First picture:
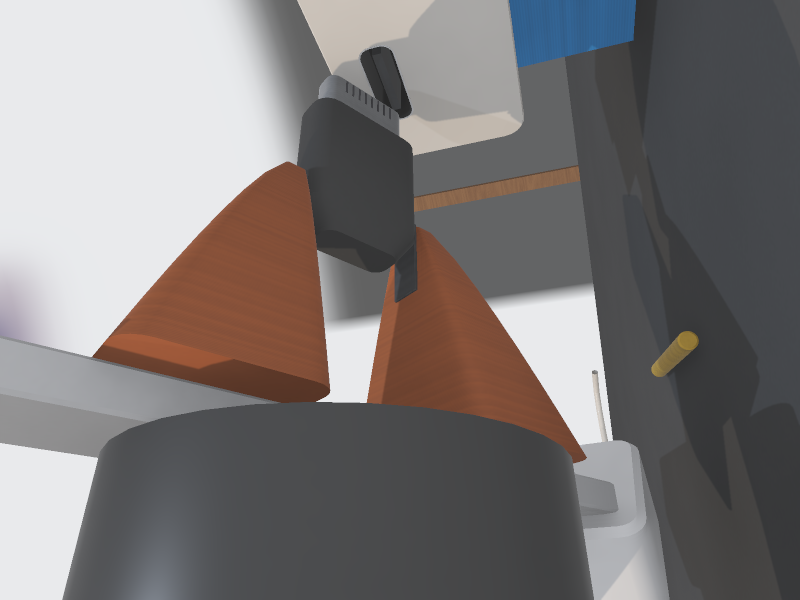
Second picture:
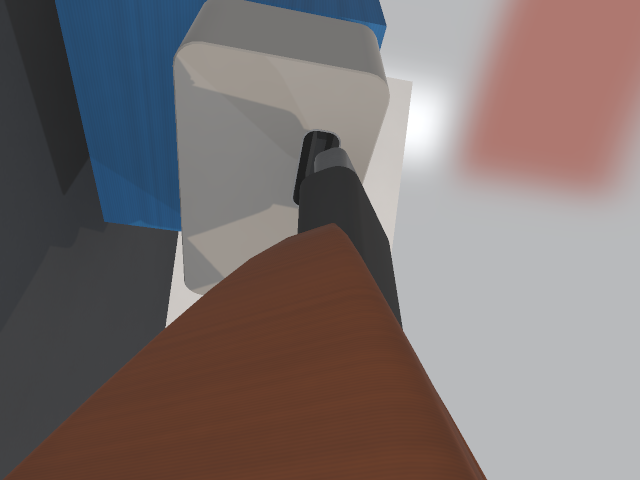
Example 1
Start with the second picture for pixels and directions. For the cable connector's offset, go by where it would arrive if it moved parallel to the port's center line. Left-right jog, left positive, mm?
6.5 mm
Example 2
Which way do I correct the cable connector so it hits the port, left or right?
left
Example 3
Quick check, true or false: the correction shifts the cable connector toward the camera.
True
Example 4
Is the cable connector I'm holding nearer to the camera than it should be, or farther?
It's farther than it should be.
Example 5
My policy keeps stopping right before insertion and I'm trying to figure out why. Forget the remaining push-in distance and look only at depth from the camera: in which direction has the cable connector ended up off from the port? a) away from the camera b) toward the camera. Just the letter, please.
a
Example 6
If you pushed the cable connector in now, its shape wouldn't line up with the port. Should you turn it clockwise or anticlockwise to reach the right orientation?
Turn it clockwise.
